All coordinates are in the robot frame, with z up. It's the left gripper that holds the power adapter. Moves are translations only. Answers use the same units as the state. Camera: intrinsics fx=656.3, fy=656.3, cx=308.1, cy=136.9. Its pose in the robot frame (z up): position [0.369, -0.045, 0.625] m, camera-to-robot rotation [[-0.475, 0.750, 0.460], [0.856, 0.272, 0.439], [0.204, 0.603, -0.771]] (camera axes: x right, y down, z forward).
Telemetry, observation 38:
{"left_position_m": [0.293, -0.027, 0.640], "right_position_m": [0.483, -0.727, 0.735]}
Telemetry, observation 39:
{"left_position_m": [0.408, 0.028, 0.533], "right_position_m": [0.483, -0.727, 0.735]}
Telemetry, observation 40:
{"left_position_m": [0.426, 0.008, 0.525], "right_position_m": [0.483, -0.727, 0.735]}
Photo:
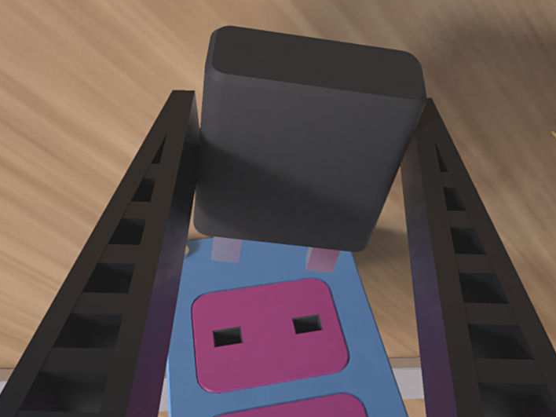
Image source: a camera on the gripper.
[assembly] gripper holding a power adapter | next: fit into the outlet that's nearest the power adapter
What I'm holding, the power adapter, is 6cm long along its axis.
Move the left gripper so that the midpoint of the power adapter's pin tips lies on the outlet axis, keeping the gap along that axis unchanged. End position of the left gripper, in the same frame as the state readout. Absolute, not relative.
[0.426, 0.008, 0.519]
